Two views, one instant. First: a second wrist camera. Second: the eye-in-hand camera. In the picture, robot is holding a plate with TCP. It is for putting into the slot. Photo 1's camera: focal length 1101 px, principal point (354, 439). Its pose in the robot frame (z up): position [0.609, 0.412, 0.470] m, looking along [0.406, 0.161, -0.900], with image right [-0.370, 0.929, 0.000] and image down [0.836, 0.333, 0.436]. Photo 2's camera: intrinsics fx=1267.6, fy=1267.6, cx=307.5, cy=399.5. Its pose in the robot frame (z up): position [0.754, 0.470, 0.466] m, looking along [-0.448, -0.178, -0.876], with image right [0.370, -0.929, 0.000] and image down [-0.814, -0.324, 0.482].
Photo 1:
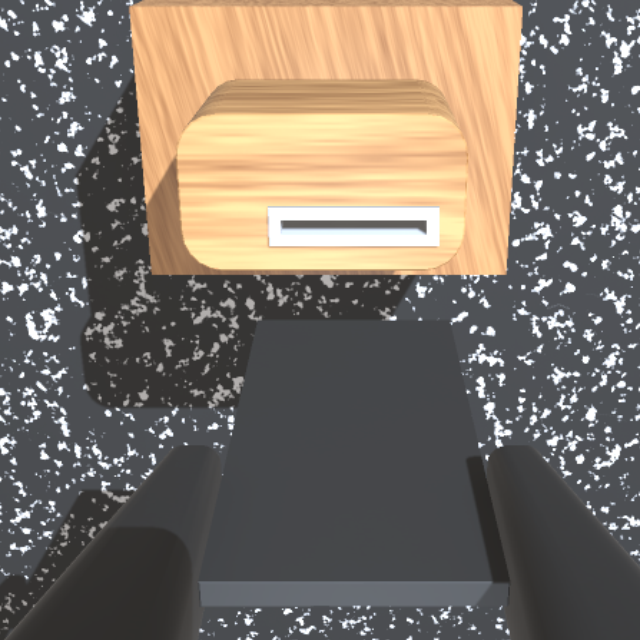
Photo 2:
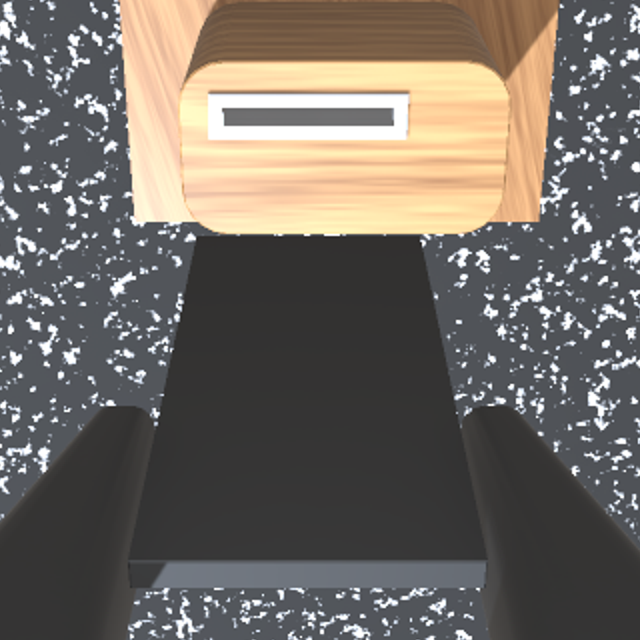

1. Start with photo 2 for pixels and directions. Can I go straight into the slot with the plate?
Yes. It's lined up and straight, so push it straight in.
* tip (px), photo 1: (353, 328)
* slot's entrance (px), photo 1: (353, 227)
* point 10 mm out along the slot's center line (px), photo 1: (353, 237)
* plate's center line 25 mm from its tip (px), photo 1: (353, 377)
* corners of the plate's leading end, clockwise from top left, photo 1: (257, 319), (449, 319), (448, 336), (258, 337)
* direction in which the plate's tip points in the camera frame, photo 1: [0.00, -0.44, 0.90]
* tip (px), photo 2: (308, 245)
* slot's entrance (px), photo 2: (308, 117)
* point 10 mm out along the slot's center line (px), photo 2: (308, 130)
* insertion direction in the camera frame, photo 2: [0.00, -0.48, 0.88]
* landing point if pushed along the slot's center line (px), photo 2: (308, 117)
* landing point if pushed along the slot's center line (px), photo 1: (353, 227)
